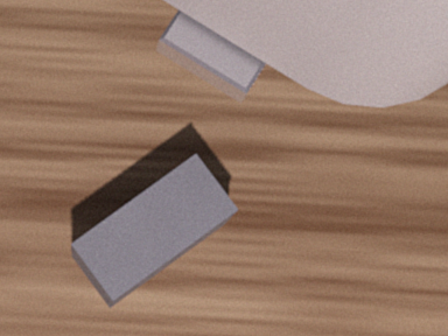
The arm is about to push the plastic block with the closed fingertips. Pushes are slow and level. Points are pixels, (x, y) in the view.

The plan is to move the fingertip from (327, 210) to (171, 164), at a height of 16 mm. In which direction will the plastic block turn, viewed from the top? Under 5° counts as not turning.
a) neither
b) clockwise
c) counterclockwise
c
